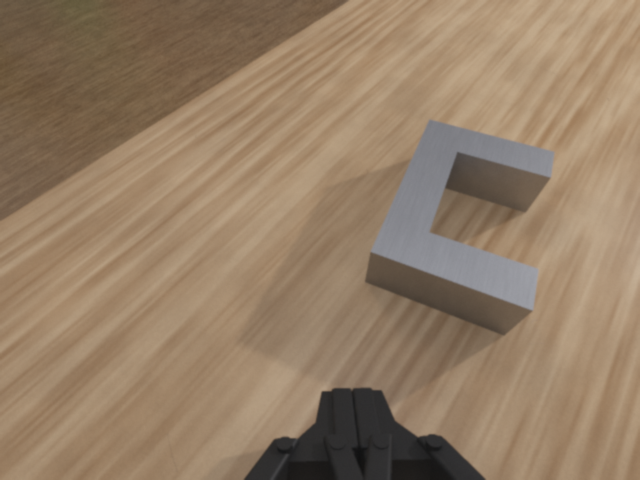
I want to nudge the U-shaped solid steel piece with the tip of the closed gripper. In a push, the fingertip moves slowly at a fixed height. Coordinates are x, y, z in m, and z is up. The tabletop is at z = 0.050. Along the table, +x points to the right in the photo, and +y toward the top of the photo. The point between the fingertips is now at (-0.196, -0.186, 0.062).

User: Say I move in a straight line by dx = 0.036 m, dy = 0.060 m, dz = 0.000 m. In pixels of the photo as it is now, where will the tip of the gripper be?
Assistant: (425, 258)

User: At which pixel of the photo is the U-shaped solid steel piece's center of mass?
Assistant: (448, 210)

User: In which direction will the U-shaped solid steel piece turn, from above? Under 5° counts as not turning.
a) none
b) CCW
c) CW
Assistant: a

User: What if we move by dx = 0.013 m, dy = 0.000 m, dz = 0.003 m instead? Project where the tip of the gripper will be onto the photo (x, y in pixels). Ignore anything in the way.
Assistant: (388, 401)
